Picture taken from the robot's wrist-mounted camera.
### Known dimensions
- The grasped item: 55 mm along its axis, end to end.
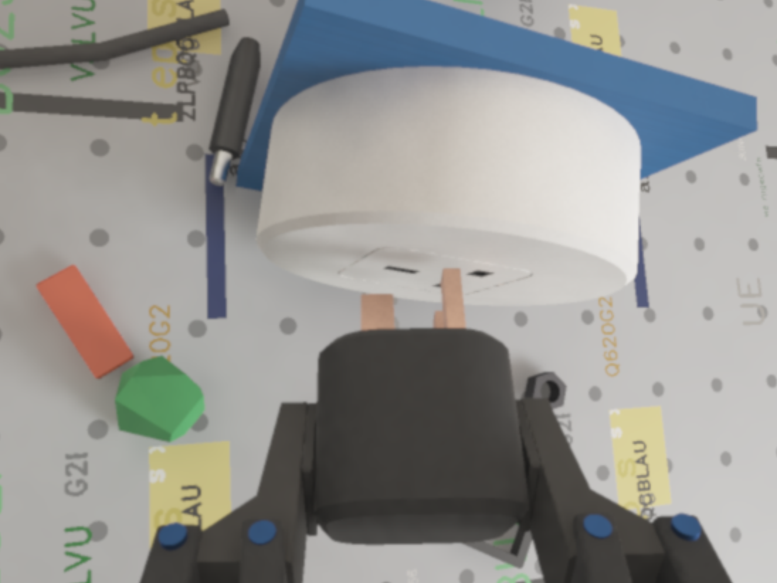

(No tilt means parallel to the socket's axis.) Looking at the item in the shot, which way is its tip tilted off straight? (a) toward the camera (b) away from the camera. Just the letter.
b
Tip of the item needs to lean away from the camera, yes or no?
No
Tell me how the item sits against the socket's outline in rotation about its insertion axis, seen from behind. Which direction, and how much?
Counterclockwise, 19 degrees
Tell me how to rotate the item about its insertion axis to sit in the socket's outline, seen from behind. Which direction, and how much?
Clockwise, 19 degrees
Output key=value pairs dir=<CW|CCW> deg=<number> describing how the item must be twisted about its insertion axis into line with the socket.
dir=CW deg=19
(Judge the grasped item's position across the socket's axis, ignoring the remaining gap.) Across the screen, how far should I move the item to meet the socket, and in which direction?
5 mm to the right
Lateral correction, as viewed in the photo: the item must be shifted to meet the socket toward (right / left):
Right
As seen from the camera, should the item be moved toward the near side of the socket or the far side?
far
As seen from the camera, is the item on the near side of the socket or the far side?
near
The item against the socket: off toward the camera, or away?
toward the camera
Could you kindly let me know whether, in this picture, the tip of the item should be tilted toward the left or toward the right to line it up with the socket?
The tip should be tilted toward the right.
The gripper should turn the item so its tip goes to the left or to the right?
So the tip goes to the right.
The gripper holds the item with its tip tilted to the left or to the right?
The tip is tilted to the left.
